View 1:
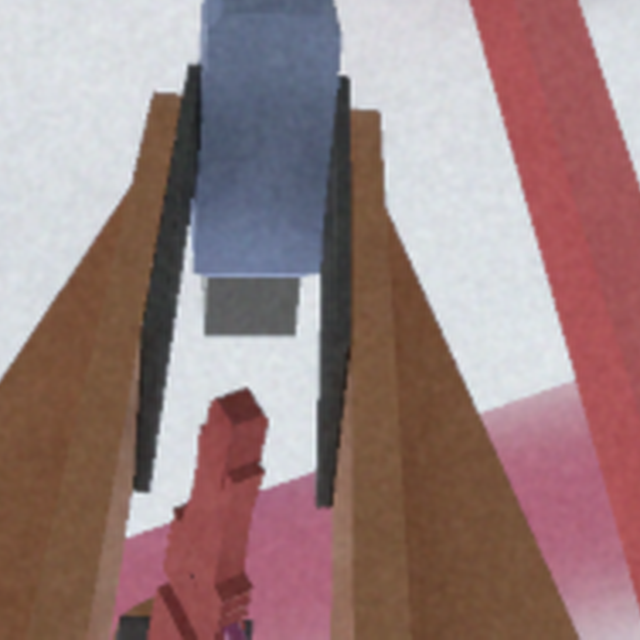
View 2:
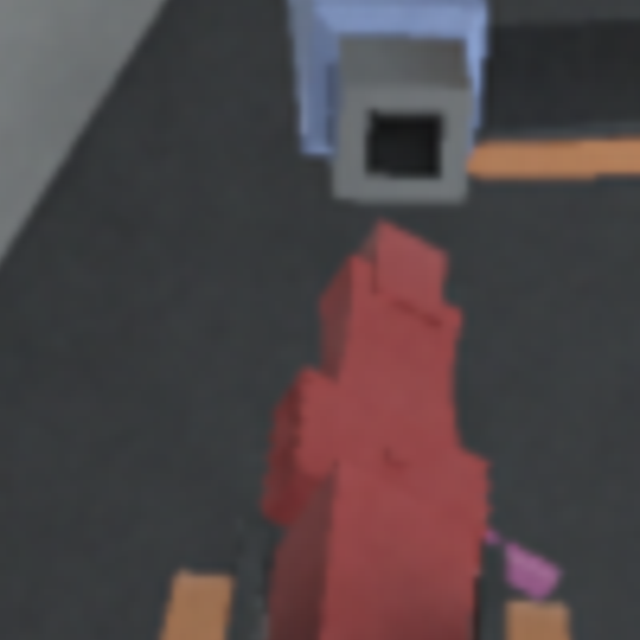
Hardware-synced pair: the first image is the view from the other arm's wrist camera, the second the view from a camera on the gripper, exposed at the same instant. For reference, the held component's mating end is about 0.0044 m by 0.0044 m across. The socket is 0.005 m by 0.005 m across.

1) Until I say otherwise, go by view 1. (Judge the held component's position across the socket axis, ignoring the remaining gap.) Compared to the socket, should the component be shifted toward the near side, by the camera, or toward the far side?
Toward the near side, 1.7 mm.
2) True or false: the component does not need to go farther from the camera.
True
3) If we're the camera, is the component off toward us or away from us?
away from us
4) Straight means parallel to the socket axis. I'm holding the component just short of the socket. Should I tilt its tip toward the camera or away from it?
Away from the camera.
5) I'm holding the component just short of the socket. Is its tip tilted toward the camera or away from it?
Toward the camera.
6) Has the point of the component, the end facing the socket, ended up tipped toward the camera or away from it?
Toward the camera
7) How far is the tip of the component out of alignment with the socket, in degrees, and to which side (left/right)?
5.1 degrees, right
